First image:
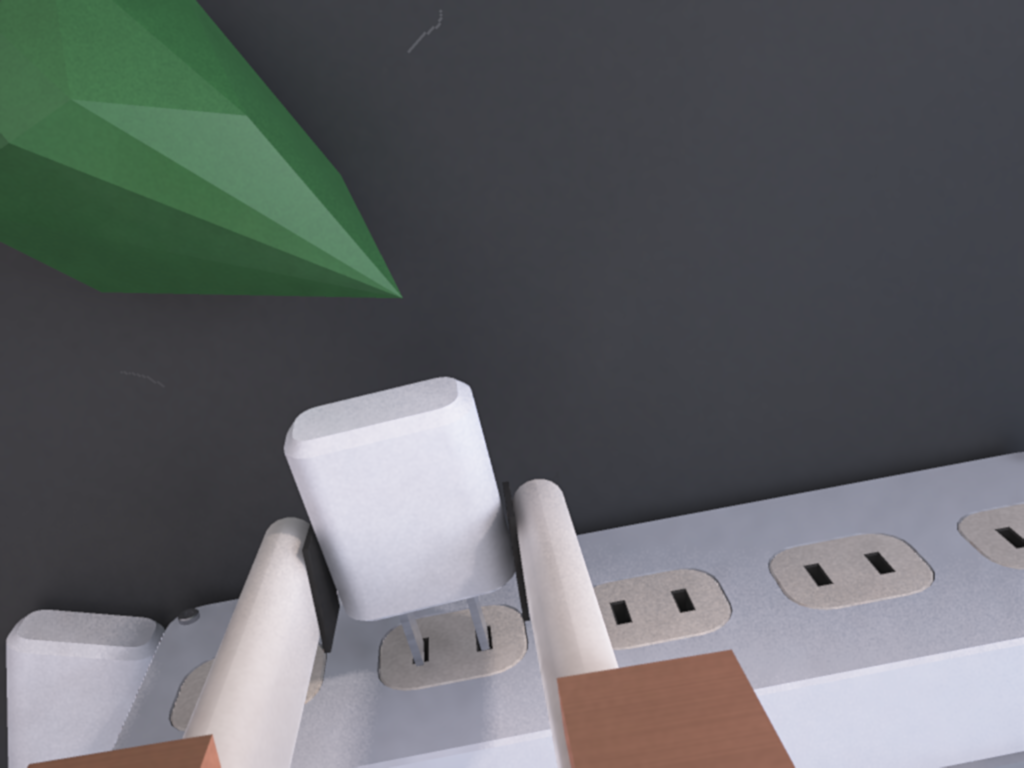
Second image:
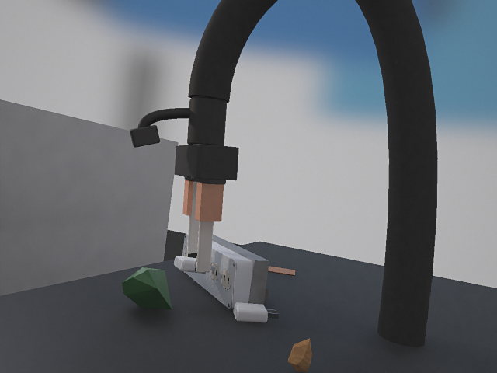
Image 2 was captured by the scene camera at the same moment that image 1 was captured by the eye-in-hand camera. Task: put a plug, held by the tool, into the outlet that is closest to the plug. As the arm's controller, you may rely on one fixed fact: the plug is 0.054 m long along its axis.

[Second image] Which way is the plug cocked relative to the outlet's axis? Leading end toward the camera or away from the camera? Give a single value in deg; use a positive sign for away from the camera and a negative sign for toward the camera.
5

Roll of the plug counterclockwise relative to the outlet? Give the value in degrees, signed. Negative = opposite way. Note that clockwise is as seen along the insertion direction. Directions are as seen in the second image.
0

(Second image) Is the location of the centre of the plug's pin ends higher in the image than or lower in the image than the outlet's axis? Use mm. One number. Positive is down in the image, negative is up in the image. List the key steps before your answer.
Leading end at (212, 267), outlet at (214, 271)
Gap along the axis ≈ 3.3 mm
Pushed straight in, it lands at (215, 267)
Its miss has a component of 4.1 px up in the image
Scale that way ≈ 0.72 px/mm
Offset = 4.1 / 0.72 = 5.7 mm
So: -5.7

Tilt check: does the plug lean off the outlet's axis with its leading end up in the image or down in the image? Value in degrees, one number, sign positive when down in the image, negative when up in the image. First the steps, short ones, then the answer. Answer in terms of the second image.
Leading end at (212, 267)
50 mm back along its center line: (180, 263)
If it were straight, that would be at (179, 267)
The difference has a component of 3.7 px up in the image
At about 0.75 px/mm, that's 3.7 / 0.75 = 4.9 mm
Its back end leans asin(4.9 / 50) = 6° that way, so its leading end points down in the image
So: 6
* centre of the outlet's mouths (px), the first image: (452, 644)
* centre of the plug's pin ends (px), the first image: (452, 647)
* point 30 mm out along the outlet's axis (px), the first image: (423, 512)
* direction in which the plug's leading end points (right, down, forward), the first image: [0.21, 0.87, 0.46]
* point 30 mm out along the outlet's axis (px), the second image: (194, 271)
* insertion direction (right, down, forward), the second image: [0.88, 0.10, 0.47]
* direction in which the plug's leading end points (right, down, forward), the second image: [0.83, 0.22, 0.52]
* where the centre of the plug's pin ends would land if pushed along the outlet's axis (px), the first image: (455, 661)
